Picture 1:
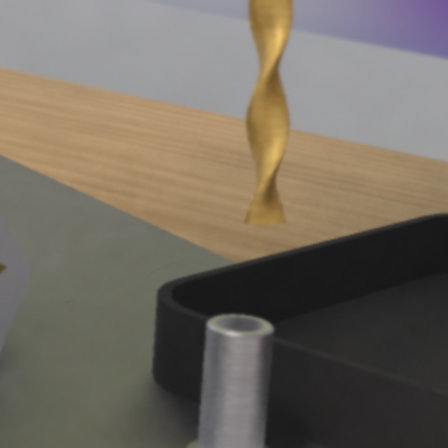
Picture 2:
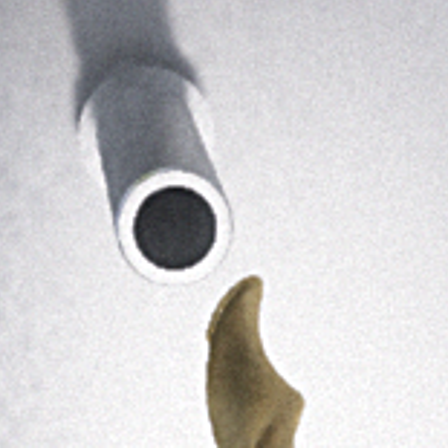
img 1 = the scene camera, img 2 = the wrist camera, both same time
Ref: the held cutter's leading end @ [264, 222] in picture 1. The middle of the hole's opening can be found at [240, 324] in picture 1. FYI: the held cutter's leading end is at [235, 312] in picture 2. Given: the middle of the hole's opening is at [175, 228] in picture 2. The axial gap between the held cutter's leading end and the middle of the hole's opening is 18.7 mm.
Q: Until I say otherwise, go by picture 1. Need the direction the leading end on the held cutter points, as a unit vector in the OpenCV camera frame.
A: [-0.07, 0.95, 0.31]
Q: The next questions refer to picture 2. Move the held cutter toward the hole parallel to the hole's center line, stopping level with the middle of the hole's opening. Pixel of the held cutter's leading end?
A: [200, 215]
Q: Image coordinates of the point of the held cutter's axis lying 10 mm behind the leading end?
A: [249, 377]
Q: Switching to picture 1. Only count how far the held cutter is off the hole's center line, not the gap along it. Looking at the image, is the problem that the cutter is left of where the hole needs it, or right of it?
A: It's right of it.
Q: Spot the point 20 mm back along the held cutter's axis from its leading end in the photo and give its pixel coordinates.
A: [268, 105]
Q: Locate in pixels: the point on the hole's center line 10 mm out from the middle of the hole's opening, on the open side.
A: [245, 269]
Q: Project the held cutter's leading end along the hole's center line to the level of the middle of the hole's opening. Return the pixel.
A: [256, 326]
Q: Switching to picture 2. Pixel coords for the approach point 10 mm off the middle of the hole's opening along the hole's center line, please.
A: [190, 277]
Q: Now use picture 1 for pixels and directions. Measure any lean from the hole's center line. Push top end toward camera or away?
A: toward
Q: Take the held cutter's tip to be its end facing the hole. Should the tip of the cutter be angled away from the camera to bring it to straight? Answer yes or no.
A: yes
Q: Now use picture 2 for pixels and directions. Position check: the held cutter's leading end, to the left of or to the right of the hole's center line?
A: right
